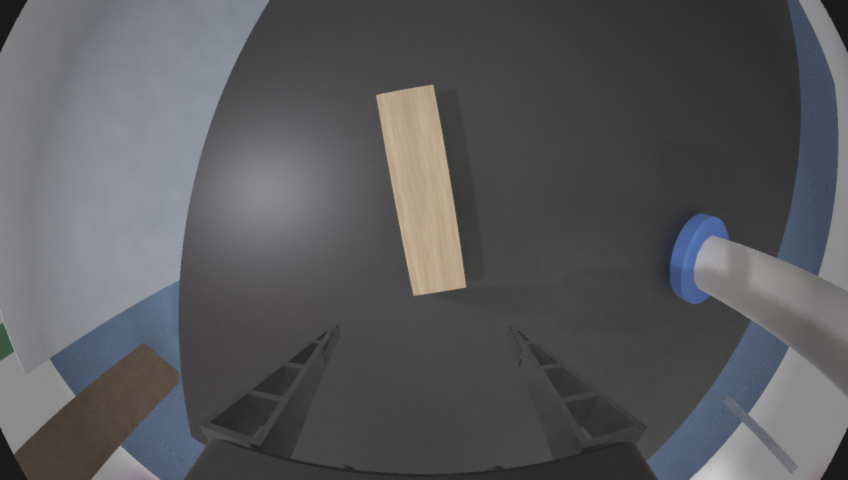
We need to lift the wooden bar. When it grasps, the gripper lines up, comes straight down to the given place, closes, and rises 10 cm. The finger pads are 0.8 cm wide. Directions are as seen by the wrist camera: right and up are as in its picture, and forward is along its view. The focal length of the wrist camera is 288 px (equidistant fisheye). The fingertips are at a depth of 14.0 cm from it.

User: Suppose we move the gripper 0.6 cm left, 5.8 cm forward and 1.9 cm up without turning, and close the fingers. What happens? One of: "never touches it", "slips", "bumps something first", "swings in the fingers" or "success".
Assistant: success

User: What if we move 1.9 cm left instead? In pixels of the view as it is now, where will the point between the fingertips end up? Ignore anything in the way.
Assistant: (385, 332)
